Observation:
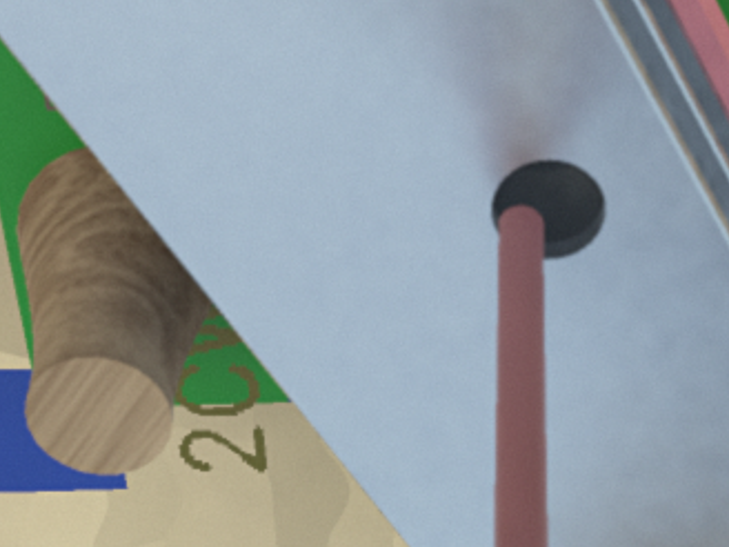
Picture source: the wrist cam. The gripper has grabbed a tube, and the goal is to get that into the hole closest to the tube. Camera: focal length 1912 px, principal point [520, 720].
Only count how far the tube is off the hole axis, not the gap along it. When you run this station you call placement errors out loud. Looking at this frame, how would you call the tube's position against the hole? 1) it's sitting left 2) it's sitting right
1
